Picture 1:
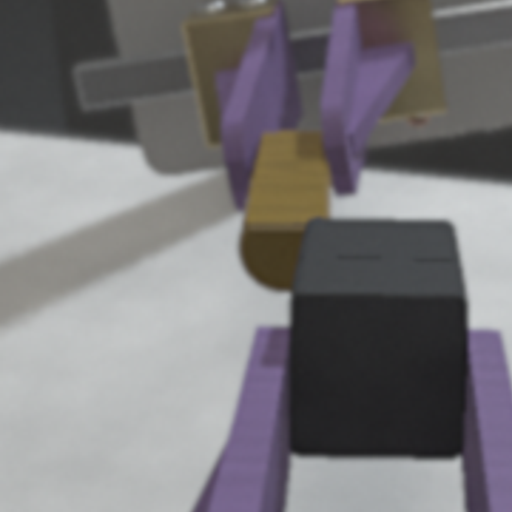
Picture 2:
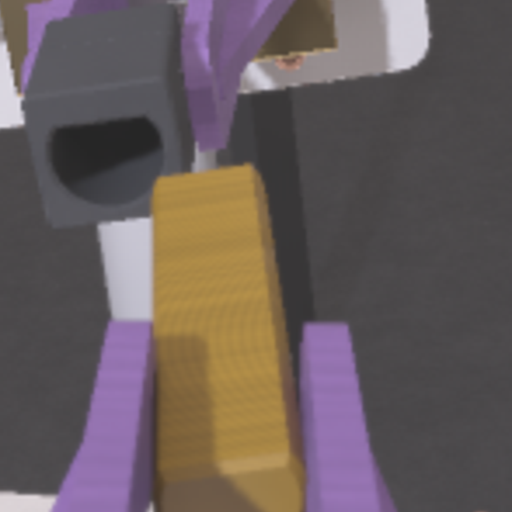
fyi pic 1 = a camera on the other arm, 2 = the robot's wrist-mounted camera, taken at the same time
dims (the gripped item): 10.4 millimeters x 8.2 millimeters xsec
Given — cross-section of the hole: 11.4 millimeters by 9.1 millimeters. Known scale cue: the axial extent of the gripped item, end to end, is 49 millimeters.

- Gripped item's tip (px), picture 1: [285, 250]
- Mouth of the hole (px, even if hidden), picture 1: [379, 288]
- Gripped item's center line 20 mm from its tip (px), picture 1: [289, 203]
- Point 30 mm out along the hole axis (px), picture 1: [381, 211]
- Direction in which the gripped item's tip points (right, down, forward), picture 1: [0.05, 0.31, -0.95]
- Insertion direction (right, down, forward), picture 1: [0.01, 0.31, -0.95]
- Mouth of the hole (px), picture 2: [107, 156]
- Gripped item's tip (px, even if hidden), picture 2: [208, 197]
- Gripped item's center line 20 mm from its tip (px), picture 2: [216, 296]
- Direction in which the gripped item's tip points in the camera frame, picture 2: [-0.05, -0.45, 0.89]
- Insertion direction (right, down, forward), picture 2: [-0.01, -0.46, 0.89]
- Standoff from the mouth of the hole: 1.31 cm
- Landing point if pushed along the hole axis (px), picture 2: [210, 142]
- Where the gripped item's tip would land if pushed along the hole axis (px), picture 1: [275, 288]

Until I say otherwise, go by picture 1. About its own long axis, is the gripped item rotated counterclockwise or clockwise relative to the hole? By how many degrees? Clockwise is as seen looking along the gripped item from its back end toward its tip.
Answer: Clockwise, 1°

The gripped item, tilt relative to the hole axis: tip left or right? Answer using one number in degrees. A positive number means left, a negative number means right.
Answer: -3

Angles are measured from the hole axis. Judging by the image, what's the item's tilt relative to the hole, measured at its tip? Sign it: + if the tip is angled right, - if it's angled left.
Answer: 3°

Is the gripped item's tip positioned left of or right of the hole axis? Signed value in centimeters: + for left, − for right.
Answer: 1.03

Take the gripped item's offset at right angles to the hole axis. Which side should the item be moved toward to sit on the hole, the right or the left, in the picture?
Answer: right

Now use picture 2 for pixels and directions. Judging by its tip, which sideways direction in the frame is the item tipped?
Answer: Left
